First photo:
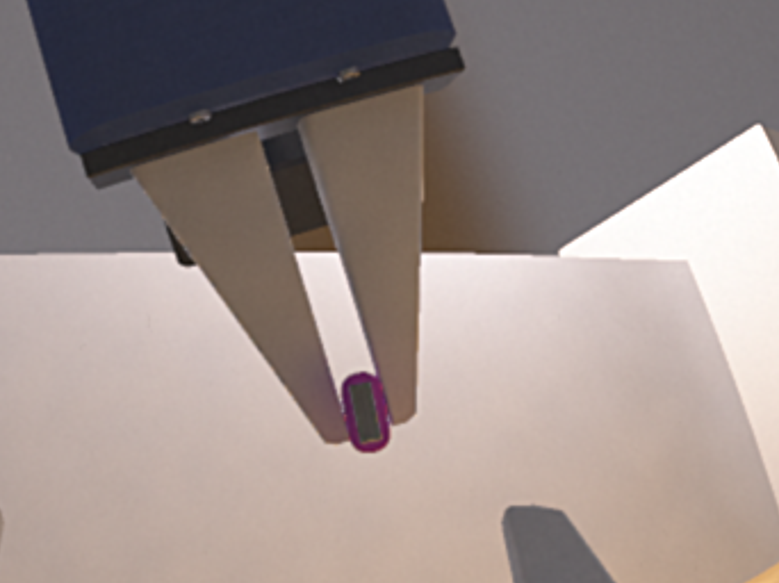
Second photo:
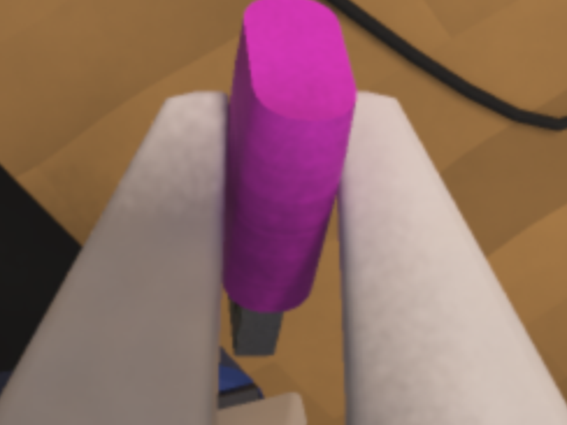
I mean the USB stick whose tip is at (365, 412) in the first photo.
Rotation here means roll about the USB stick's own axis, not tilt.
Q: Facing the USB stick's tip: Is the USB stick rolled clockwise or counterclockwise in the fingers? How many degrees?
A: Clockwise, 6°

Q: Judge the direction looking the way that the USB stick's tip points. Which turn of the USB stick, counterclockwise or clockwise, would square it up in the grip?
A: Clockwise
